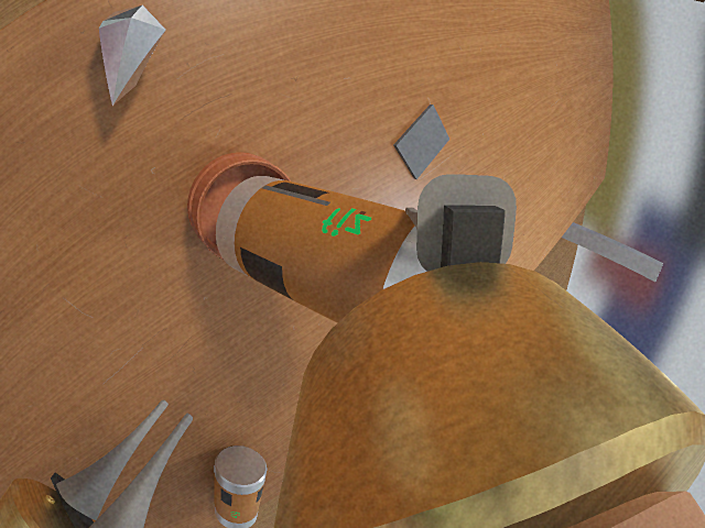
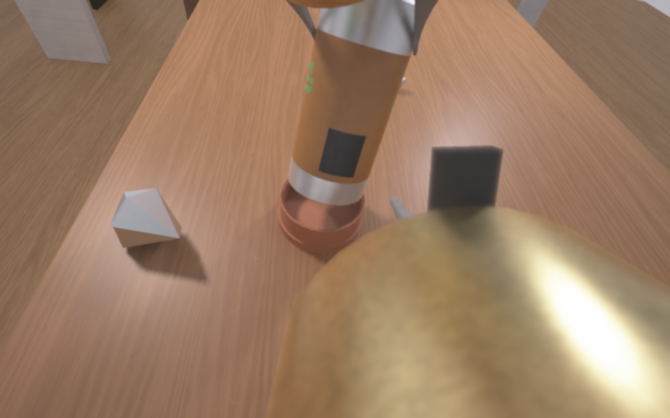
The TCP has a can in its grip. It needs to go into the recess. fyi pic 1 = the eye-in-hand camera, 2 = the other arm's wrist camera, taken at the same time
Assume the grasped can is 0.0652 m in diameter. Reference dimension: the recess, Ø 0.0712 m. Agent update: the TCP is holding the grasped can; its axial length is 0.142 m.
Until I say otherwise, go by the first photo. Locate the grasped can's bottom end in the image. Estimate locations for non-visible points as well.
(254, 223)
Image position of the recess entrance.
(249, 213)
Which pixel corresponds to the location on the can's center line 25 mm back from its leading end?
(280, 233)
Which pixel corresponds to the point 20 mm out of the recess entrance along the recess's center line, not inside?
(259, 221)
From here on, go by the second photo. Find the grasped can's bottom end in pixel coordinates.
(325, 185)
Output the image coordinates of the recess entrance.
(323, 195)
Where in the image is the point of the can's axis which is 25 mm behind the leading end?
(332, 159)
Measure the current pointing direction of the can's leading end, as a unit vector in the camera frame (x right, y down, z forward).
[-0.25, 0.82, 0.52]
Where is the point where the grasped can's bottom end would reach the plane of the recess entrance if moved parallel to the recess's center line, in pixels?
(323, 198)
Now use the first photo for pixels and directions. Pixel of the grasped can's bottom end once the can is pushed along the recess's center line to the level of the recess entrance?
(246, 216)
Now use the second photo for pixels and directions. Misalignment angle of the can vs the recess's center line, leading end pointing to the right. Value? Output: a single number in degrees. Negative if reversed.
-5.9
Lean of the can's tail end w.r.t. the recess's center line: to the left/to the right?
right
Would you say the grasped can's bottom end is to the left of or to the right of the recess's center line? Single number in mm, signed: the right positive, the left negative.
0.7
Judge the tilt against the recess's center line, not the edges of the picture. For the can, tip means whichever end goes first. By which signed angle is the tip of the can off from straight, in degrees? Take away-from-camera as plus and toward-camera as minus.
-19.2°
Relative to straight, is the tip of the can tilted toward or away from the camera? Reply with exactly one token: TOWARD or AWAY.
TOWARD
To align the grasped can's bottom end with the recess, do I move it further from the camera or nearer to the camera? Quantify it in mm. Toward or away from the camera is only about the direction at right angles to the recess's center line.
3.1 mm further
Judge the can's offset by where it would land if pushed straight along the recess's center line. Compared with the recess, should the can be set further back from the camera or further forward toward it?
Further back
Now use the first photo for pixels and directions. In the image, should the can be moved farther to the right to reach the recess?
Yes
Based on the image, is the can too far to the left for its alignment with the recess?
Yes
